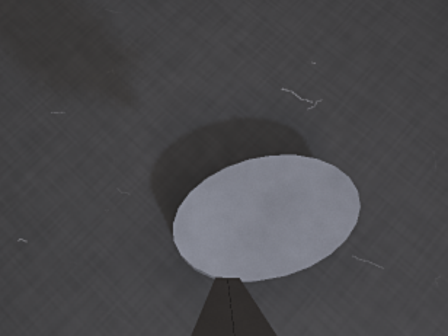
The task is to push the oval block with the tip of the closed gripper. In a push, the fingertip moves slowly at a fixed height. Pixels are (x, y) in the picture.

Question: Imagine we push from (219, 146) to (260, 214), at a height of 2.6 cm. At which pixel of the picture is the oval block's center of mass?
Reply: (262, 220)

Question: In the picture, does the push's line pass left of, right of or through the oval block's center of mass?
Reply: Through it

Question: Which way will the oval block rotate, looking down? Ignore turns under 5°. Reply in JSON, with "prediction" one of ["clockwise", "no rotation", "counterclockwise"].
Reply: {"prediction": "no rotation"}
